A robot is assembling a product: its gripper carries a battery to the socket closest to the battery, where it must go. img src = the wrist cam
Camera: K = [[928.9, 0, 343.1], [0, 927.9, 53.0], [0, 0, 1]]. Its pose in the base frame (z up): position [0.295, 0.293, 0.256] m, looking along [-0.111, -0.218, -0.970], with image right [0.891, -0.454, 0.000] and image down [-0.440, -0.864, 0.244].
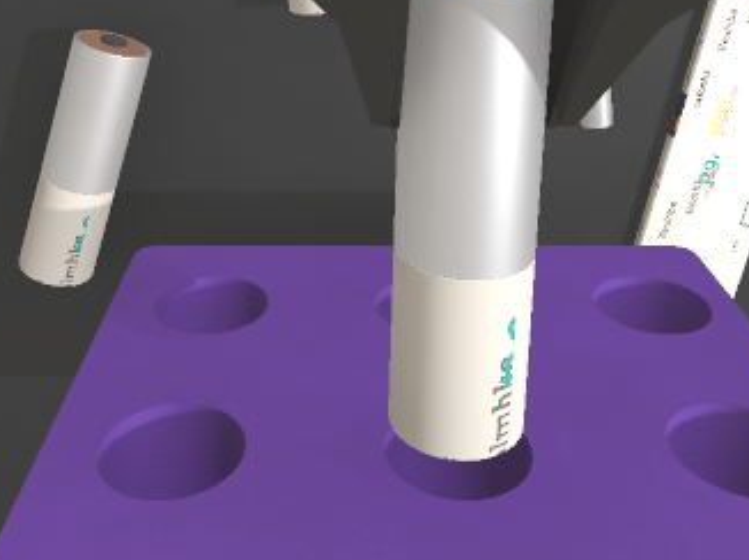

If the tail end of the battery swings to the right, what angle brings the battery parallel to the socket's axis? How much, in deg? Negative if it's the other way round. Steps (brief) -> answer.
Tip at (455, 418)
50 mm back along its center line: (470, 114)
If it were straight, that would be at (465, 115)
The difference has a component of 5.3 px to the right
At about 7.01 px/mm, that's 5.3 / 7.01 = 0.8 mm
Its tail end leans asin(0.8 / 50) = 1° that way, so its tip points to the left
=> -1
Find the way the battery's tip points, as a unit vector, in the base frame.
[-0.47, -0.88, 0.01]
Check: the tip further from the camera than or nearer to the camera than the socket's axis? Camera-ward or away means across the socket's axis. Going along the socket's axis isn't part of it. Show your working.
Tip at (455, 418), socket at (457, 448)
Gap along the axis ≈ 6.8 mm
Pushed straight in, it lands at (453, 456)
Its miss has a component of 8.3 px nearer to the camera
Scale that way ≈ 4.1 px/mm
Offset = 8.3 / 4.1 = 2.0 mm
=> Nearer
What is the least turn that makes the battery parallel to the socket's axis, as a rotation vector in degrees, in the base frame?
[0, 0, 1]
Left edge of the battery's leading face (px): (388, 412)
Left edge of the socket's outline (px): (384, 441)
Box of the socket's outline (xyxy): [384, 403, 532, 500]
